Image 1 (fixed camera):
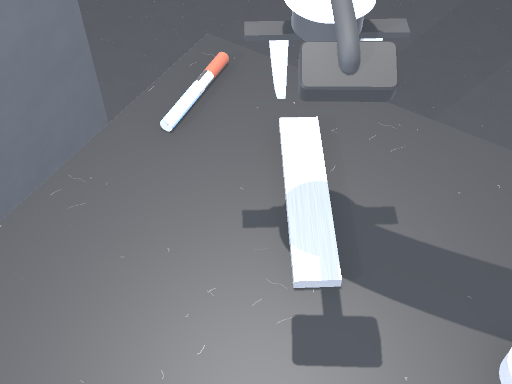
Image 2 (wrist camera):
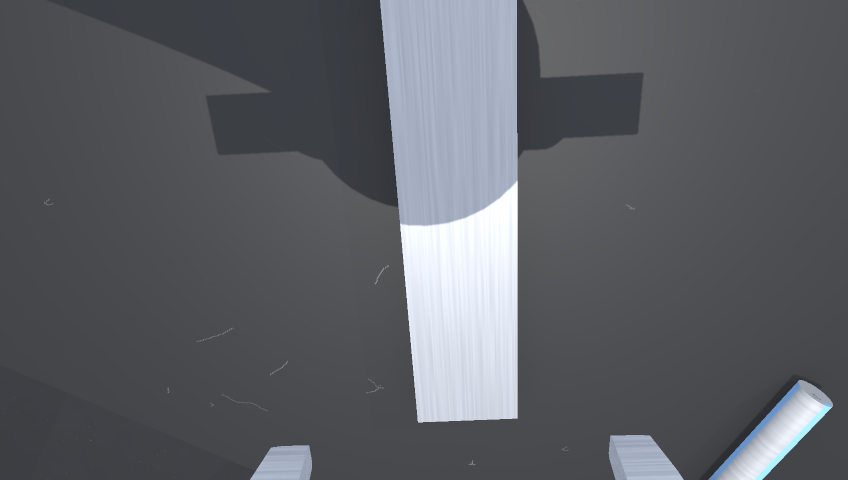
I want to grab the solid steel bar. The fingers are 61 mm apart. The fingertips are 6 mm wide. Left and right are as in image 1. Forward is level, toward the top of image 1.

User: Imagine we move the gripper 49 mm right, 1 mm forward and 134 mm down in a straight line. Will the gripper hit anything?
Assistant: Yes
